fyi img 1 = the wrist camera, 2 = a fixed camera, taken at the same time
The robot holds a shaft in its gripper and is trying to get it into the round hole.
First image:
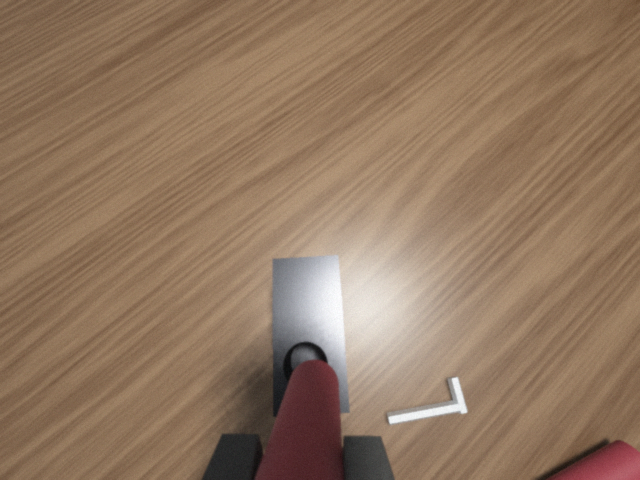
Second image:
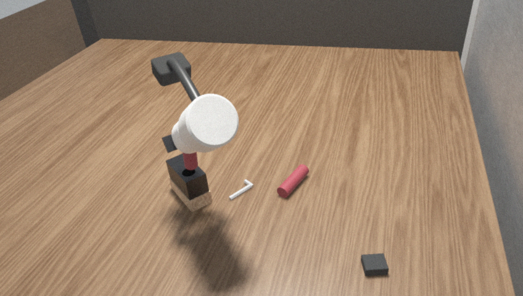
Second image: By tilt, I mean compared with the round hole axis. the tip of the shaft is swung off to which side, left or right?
left
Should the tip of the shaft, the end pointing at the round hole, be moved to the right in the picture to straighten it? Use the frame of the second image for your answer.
Yes
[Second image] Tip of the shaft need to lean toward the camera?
Yes
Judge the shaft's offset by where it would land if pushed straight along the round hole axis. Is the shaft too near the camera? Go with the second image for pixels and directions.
Yes
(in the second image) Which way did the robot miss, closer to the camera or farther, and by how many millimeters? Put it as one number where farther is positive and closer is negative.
-4.8 mm
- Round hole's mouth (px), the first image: (305, 365)
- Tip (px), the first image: (314, 384)
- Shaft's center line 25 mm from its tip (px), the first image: (310, 413)
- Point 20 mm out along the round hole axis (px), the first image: (302, 369)
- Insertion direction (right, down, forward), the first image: [0.02, 0.31, 0.95]
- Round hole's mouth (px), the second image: (188, 172)
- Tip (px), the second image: (191, 164)
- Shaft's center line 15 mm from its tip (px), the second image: (190, 158)
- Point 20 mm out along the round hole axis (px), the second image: (186, 162)
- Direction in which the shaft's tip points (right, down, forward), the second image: [-0.04, 0.67, 0.74]
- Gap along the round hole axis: 0.0171 m
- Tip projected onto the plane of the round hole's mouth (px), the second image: (193, 173)
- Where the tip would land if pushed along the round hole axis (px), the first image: (315, 379)
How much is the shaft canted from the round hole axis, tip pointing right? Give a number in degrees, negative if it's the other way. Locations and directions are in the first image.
1
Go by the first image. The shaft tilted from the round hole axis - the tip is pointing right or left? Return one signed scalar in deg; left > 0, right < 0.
-1
